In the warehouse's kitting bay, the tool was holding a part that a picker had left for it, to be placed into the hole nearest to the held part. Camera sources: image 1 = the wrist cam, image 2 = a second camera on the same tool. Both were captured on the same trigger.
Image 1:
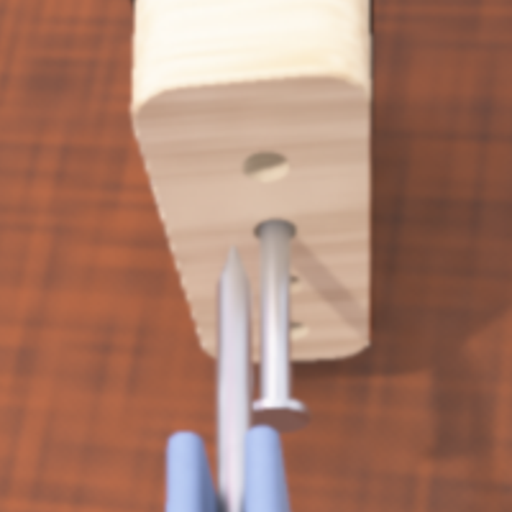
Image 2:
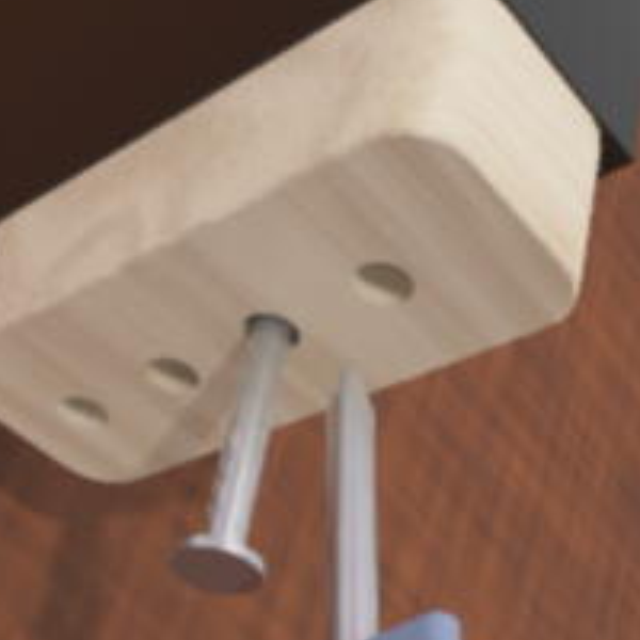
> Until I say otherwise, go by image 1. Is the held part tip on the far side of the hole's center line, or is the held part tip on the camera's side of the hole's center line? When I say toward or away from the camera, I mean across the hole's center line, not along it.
camera's side
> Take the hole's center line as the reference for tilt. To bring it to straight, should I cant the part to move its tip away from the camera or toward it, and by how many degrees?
Tip toward the camera, 11°
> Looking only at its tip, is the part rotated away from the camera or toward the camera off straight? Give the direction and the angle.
Away from the camera, 11°
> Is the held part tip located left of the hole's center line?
yes
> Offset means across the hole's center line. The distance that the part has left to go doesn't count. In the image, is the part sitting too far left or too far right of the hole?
Left
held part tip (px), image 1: (233, 247)
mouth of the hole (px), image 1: (265, 166)
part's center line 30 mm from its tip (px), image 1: (235, 468)
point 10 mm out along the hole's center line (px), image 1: (265, 241)
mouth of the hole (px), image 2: (383, 284)
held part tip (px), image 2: (349, 359)
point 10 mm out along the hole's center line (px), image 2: (364, 375)
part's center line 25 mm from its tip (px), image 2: (351, 603)
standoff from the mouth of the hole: 11.3 mm
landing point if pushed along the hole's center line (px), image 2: (371, 254)
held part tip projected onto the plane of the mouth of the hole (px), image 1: (234, 161)
